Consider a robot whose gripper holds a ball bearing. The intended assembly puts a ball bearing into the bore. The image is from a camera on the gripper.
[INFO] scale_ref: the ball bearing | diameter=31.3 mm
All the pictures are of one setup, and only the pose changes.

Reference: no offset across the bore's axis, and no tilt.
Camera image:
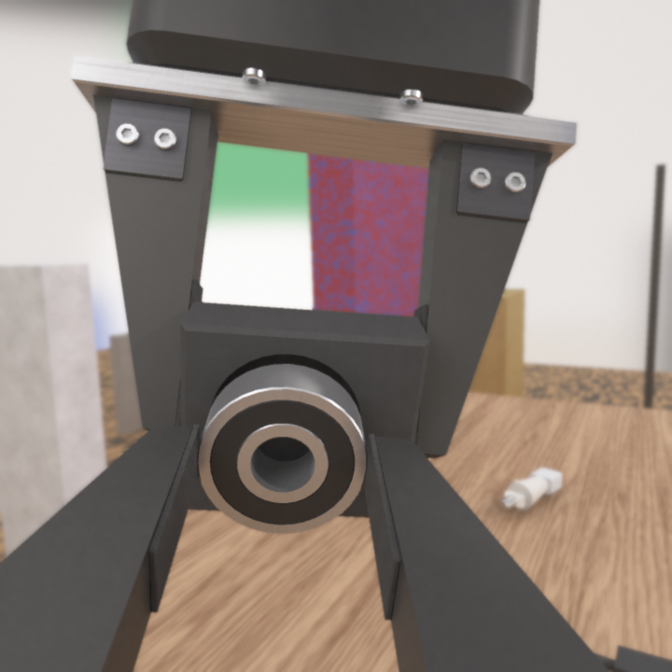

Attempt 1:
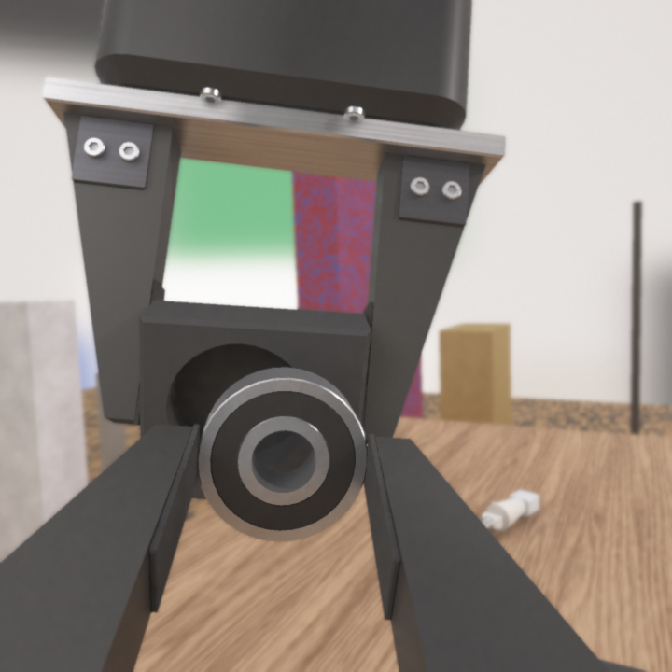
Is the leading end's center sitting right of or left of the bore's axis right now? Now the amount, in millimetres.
Right, 10.0 mm
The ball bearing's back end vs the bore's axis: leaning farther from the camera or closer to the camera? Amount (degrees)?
Closer, 9 degrees
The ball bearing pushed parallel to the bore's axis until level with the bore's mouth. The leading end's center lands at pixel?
[283, 414]
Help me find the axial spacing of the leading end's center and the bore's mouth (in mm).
14.3 mm

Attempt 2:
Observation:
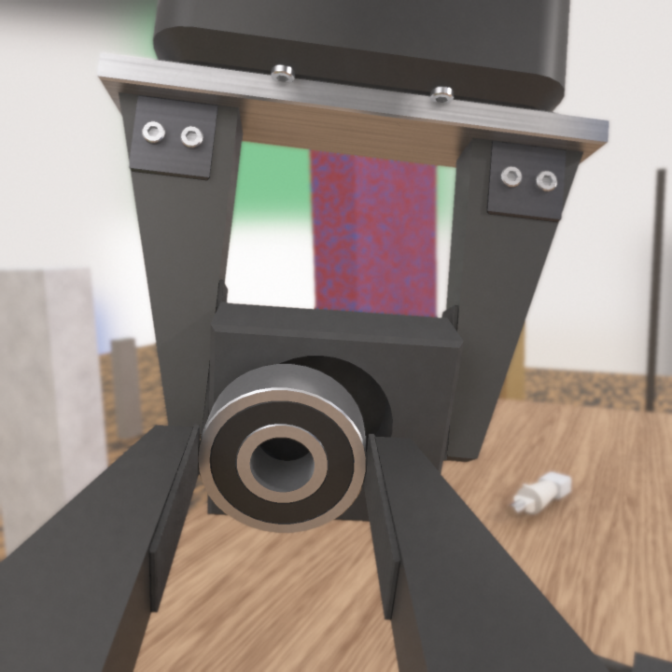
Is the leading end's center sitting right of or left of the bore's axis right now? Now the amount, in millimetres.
Left, 5.8 mm
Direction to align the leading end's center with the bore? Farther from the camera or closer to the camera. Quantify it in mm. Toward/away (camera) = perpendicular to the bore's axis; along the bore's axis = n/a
Closer, 0.8 mm
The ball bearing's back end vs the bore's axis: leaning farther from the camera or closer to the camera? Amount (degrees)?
Farther, 1 degree
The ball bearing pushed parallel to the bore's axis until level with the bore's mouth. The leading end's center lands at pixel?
[286, 430]
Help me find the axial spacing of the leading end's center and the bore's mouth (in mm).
2.0 mm

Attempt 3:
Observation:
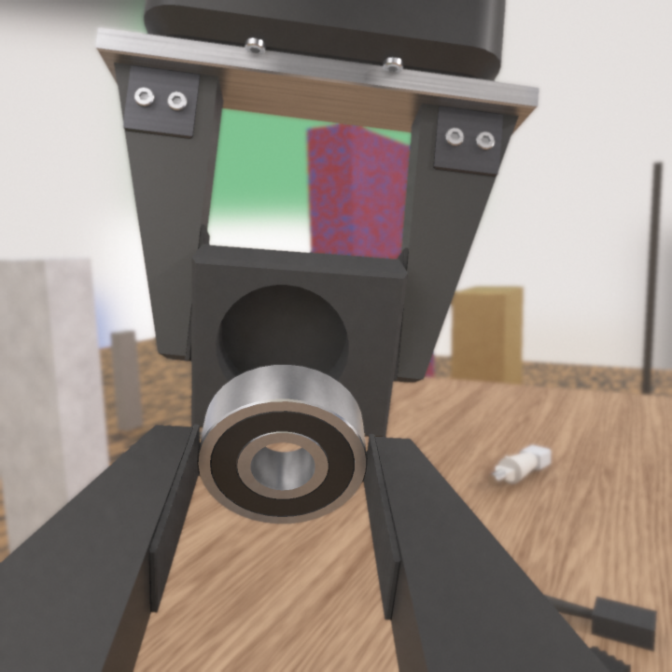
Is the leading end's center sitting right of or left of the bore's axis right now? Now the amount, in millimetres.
Right, 1.9 mm
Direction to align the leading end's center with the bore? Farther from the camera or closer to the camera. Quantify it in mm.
Closer, 6.4 mm
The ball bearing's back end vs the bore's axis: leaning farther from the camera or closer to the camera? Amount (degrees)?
Farther, 12 degrees
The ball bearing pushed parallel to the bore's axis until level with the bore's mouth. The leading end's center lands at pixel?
[288, 373]
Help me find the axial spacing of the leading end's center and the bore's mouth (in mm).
27.3 mm
